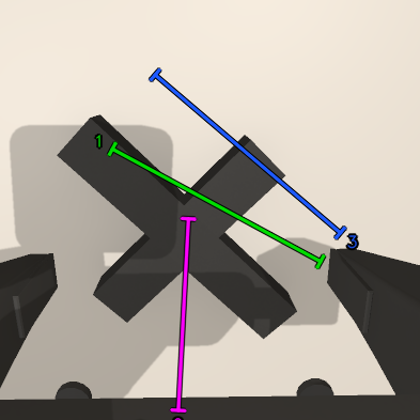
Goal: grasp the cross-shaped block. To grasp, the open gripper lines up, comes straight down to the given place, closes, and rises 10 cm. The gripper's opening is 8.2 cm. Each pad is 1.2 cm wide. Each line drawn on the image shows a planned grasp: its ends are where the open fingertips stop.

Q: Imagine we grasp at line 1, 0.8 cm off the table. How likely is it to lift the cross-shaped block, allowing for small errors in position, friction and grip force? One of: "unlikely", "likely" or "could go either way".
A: unlikely
